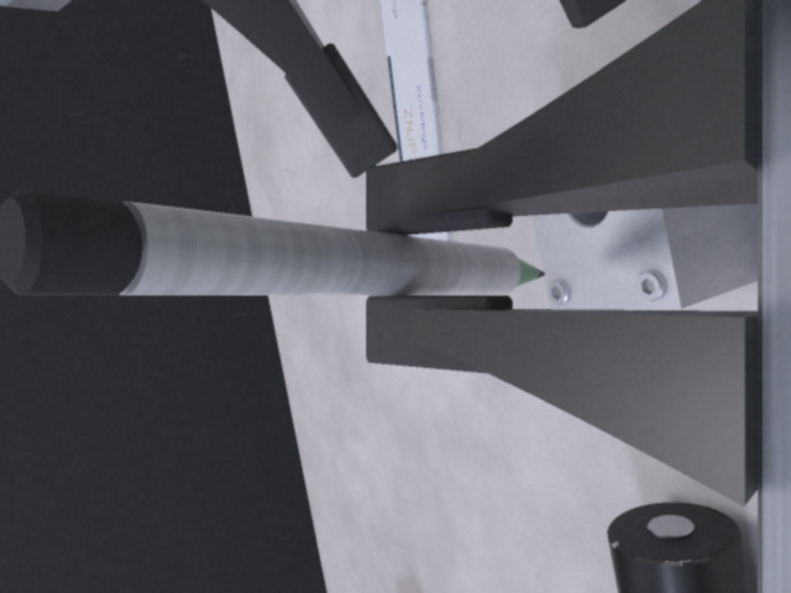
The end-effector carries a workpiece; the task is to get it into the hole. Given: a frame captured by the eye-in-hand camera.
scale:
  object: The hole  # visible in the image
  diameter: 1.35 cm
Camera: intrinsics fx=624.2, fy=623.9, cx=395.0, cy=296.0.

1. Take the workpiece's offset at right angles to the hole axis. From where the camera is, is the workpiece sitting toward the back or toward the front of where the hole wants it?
back

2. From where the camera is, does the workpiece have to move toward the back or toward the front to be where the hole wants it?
front

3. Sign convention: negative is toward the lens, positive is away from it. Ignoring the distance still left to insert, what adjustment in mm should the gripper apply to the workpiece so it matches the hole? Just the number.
-2.8

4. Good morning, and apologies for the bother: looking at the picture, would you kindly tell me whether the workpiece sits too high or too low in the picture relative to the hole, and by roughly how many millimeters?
Too low, by 14.7 mm

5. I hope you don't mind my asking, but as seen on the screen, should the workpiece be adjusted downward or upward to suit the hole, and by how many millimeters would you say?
Upward, 14.7 mm

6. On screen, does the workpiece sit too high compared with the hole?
No

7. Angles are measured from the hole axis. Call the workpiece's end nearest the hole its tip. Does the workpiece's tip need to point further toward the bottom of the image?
No

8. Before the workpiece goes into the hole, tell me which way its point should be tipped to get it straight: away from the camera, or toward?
Toward
